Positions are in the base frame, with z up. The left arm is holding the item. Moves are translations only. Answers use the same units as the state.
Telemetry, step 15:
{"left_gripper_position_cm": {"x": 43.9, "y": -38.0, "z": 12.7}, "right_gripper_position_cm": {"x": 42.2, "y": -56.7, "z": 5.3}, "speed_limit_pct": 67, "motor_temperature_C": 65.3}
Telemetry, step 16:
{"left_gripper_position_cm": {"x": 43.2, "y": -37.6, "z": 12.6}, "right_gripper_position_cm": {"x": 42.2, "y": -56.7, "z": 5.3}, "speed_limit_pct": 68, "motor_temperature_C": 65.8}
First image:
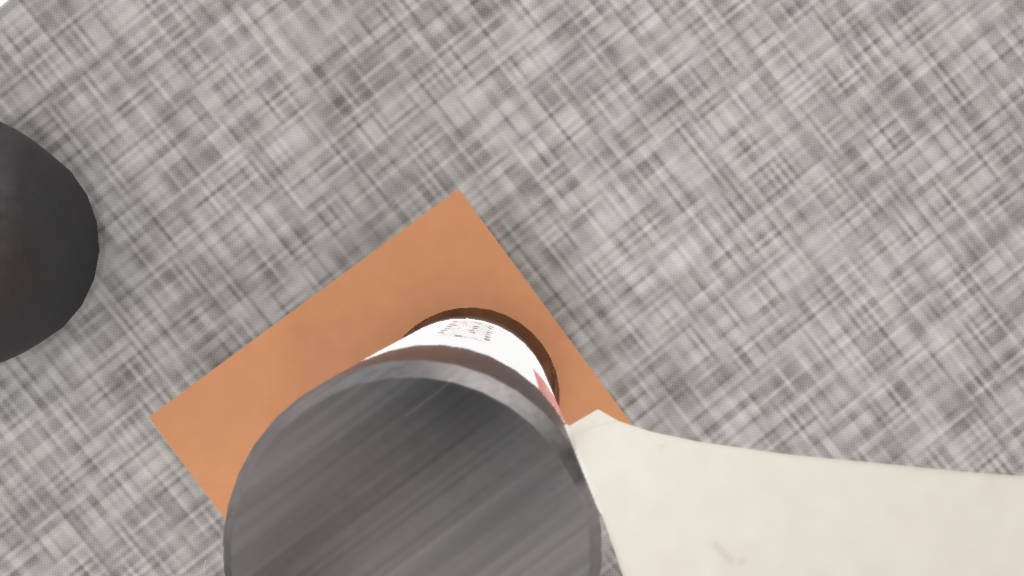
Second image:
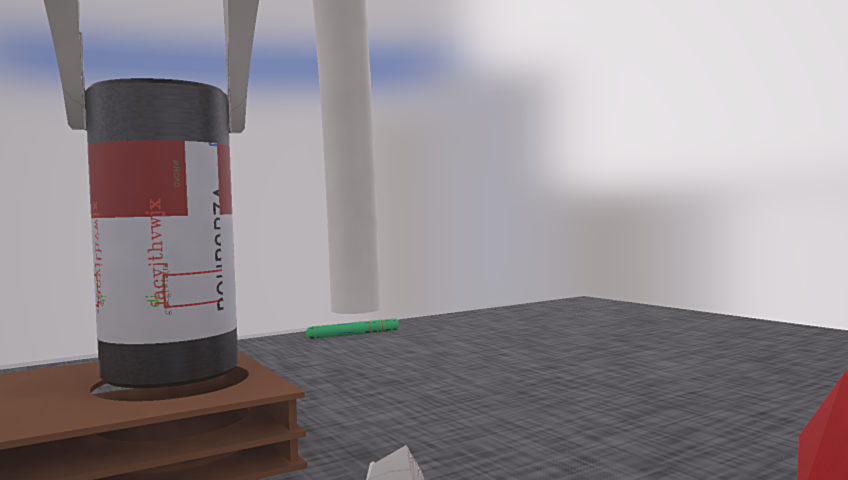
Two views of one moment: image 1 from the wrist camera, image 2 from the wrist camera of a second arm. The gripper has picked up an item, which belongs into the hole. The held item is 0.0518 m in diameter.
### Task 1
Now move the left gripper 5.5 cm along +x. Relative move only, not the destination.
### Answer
{"x": 5.5, "y": 0.0, "z": 0.0}
